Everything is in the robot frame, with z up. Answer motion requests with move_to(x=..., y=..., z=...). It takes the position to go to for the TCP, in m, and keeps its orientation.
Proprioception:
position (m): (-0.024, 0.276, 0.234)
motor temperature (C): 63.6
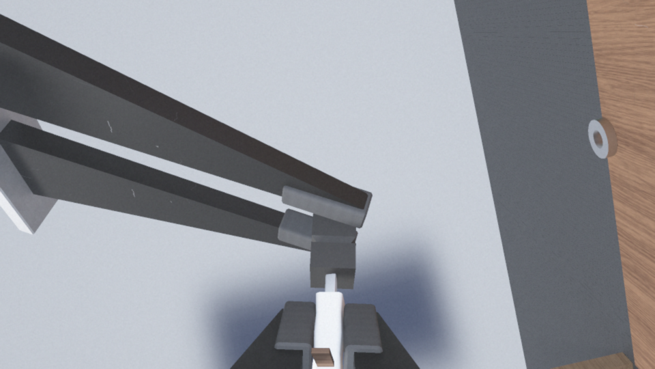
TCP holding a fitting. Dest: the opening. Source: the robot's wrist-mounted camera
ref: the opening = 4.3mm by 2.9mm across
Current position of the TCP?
(-0.024, 0.276, 0.234)
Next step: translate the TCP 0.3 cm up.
move_to(x=-0.024, y=0.276, z=0.237)
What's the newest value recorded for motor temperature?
63.6 C
